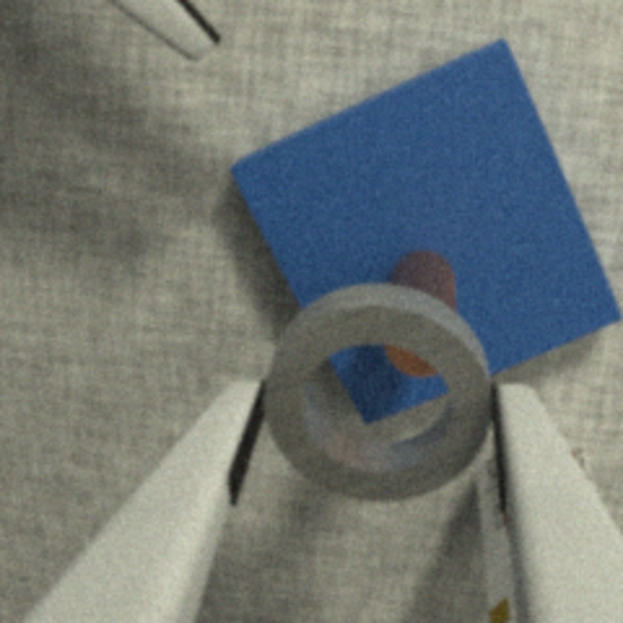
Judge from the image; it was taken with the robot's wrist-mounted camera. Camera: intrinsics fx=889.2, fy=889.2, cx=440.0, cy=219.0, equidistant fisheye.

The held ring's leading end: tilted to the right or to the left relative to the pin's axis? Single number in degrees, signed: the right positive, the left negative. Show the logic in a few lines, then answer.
Leading end at (380, 383)
10 mm back along its center line: (376, 414)
If it were straight, that would be at (377, 411)
The difference has a component of 0.7 px to the left
At about 6.33 px/mm, that's 0.7 / 6.33 = 0.1 mm
Its rear end leans asin(0.1 / 10) = 1° that way, so its leading end points to the right
Answer: +1
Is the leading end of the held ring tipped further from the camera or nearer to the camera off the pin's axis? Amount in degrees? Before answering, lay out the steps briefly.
If it were straight, the held ring would be seen about 27° from end-on
It's seen about 30° from end-on
Its rear end leans 30 - 27 = 3° further from the camera, so its leading end points nearer to the camera
Answer: 3 degrees nearer
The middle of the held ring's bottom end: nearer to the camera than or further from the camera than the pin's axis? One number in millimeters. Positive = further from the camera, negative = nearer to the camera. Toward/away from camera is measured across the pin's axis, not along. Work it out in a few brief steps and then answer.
Leading end at (380, 383), pin at (422, 348)
Gap along the axis ≈ 12.7 mm
Pushed straight on, it lands at (383, 351)
Its miss has a component of 6.0 px further from the camera
Scale that way ≈ 5.01 px/mm
Offset = 6.0 / 5.01 = 1.2 mm
Answer: +1.2
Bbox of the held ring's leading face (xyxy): [273, 283, 489, 471]
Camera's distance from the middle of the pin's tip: 16.1 cm
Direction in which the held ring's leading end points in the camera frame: [0.00, -0.33, 0.95]
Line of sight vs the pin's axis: 24 degrees
